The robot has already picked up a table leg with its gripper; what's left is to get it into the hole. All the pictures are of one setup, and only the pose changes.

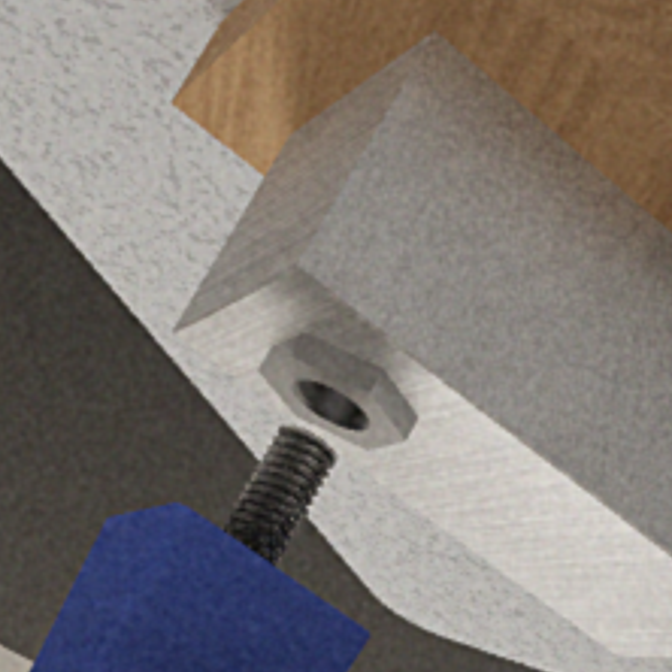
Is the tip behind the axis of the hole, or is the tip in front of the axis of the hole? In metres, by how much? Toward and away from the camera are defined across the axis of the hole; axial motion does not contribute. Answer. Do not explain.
0.000 m
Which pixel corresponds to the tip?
(309, 442)
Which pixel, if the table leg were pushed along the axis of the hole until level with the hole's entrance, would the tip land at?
(330, 405)
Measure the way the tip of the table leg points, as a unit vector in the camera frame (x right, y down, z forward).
[0.49, -0.86, 0.16]

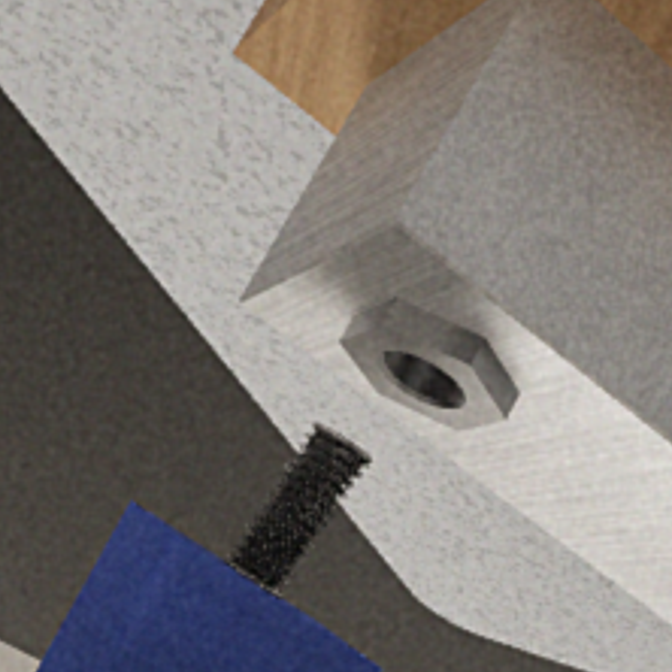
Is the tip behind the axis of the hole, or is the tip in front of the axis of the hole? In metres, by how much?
0.005 m behind
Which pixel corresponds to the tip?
(344, 440)
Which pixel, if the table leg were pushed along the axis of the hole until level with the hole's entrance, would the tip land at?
(379, 379)
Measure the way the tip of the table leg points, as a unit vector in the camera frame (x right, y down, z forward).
[0.55, -0.83, -0.09]

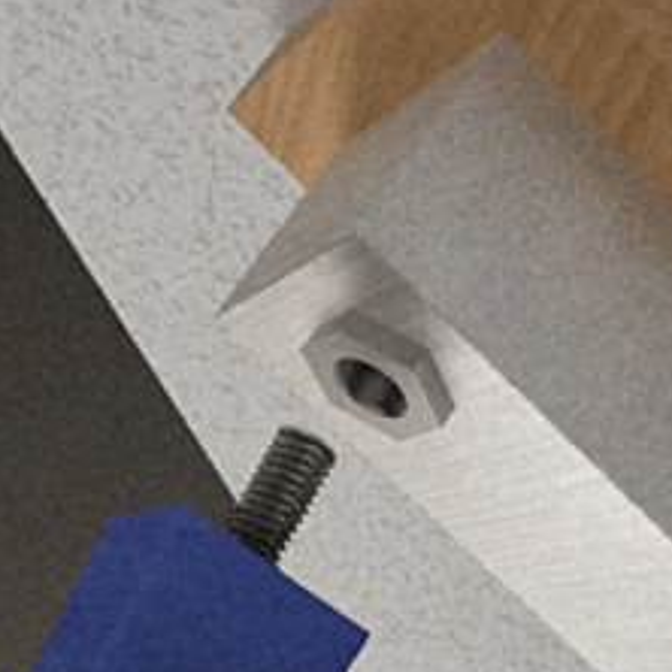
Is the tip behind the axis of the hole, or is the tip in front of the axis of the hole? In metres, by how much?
0.000 m
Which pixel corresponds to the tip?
(309, 442)
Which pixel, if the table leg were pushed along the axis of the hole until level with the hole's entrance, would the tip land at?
(355, 377)
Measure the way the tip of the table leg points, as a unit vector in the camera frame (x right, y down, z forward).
[0.49, -0.86, 0.16]

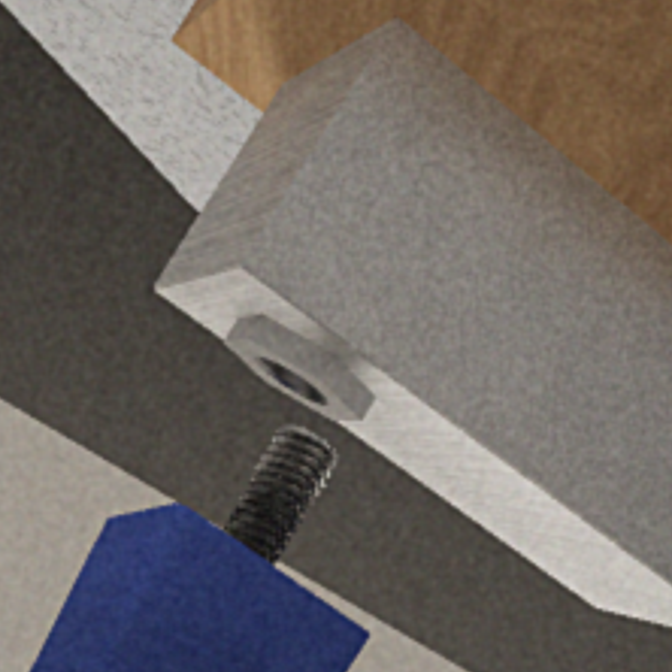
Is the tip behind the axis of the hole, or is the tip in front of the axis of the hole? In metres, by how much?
0.004 m in front
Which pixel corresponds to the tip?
(309, 442)
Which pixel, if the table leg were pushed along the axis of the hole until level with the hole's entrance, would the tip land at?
(336, 400)
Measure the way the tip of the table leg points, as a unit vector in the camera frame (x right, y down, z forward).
[0.49, -0.86, 0.16]

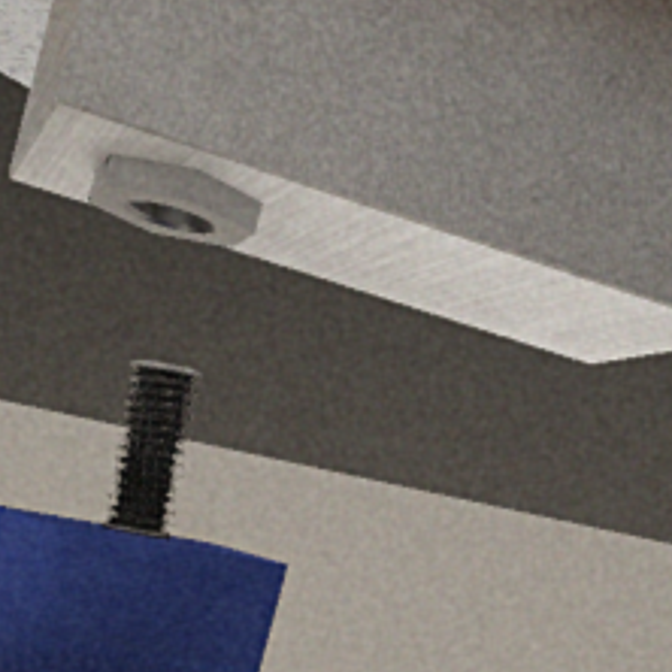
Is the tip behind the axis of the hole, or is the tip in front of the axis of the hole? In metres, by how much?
0.003 m in front
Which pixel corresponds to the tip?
(166, 366)
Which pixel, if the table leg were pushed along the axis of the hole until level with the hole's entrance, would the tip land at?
(204, 220)
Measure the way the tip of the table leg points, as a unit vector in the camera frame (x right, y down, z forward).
[0.18, -0.98, -0.11]

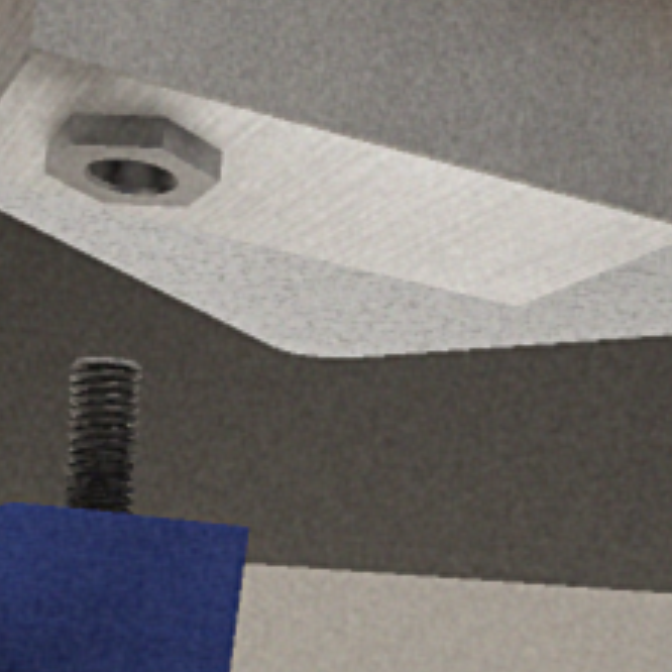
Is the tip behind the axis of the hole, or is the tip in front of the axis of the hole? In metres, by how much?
0.006 m behind
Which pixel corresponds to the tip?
(107, 364)
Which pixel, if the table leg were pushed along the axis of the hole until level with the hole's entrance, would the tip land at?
(126, 195)
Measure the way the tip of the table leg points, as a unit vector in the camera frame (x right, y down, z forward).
[0.06, -1.00, 0.03]

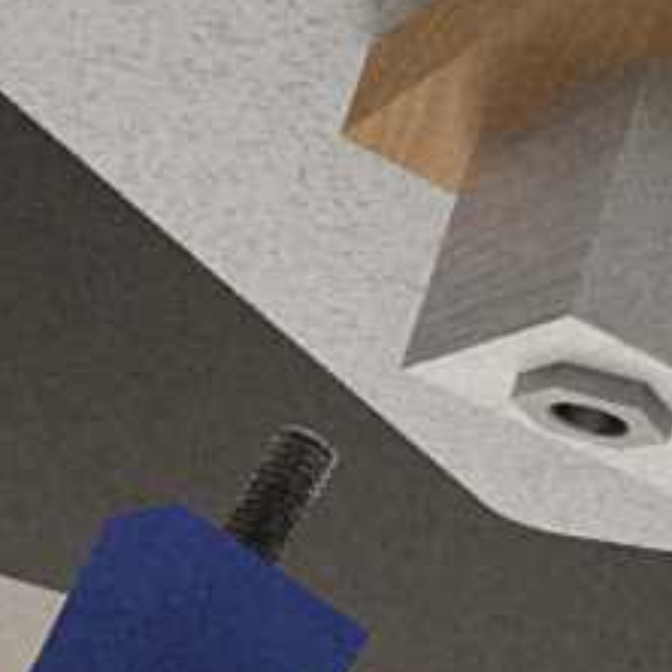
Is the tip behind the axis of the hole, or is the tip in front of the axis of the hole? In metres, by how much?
0.010 m in front
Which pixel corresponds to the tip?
(309, 442)
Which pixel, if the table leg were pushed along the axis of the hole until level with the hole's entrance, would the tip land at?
(349, 321)
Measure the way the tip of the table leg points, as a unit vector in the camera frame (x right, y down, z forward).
[0.49, -0.86, 0.16]

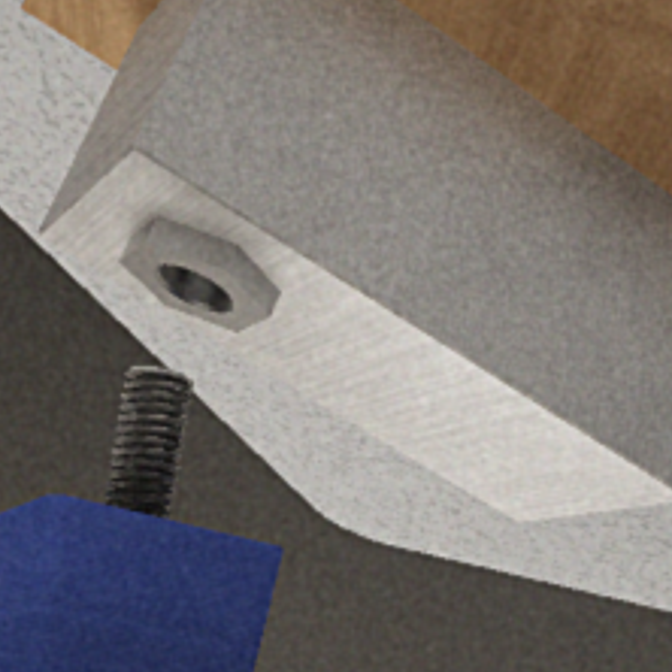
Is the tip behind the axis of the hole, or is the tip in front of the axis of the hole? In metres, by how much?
0.004 m in front
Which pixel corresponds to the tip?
(160, 376)
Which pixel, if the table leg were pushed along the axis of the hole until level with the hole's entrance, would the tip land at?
(206, 279)
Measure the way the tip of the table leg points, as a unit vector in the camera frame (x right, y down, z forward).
[0.17, -0.98, 0.07]
